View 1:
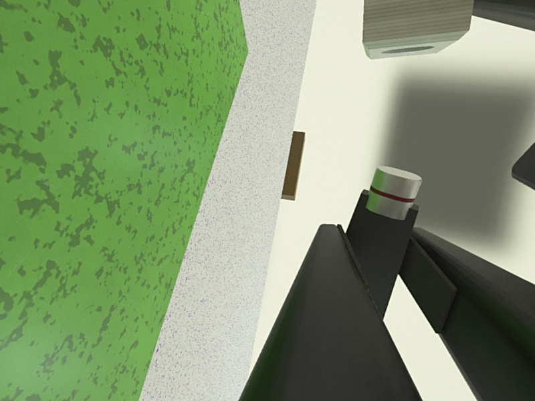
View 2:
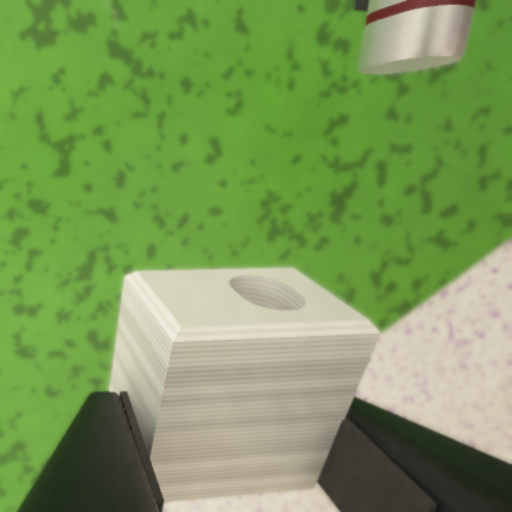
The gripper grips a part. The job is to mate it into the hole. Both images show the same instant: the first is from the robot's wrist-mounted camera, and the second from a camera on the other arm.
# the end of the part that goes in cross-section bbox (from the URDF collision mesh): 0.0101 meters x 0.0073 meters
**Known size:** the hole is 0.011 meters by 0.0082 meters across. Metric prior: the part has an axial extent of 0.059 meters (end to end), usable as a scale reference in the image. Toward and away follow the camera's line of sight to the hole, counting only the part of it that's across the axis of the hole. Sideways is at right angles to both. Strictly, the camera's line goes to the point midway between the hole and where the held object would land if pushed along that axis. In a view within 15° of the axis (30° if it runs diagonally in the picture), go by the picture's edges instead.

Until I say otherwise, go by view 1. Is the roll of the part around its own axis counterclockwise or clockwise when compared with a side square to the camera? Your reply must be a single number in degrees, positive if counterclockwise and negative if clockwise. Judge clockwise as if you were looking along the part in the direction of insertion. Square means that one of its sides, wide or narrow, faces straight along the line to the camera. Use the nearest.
0
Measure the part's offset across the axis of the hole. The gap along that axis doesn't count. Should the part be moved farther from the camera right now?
Yes
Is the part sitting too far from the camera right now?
No
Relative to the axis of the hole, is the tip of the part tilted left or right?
right
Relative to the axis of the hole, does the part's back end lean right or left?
left
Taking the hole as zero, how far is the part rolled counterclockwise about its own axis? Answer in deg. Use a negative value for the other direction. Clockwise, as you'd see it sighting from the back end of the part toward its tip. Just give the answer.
8
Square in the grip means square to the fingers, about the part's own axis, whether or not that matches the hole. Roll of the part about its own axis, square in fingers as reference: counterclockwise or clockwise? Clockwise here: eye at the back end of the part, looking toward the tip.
counterclockwise
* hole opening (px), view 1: (407, 50)
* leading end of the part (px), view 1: (399, 172)
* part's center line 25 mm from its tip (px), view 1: (366, 262)
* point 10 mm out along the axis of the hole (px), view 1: (403, 96)
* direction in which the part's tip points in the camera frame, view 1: [0.16, -0.90, -0.39]
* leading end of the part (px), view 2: (407, 66)
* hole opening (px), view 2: (266, 291)
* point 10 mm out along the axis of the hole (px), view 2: (288, 216)
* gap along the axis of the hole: 26.3 mm
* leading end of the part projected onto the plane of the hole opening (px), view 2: (328, 289)
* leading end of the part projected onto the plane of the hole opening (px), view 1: (410, 44)
